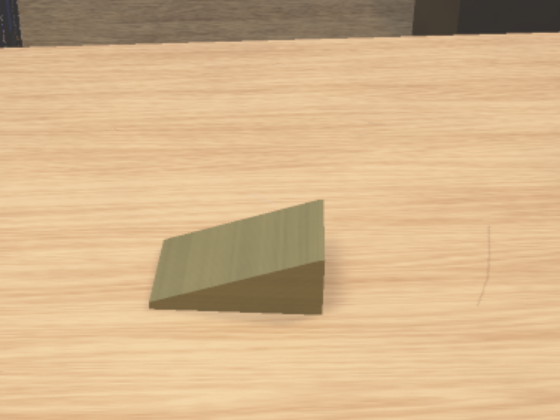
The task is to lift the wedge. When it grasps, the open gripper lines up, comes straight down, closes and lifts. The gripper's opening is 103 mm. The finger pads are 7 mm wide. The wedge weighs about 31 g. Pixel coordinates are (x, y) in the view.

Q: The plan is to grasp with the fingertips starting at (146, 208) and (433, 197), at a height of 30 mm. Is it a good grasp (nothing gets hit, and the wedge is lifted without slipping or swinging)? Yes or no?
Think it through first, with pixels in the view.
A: Way in: clear.
Between the pads: nothing. They close 7 mm short of it.
Answer: No
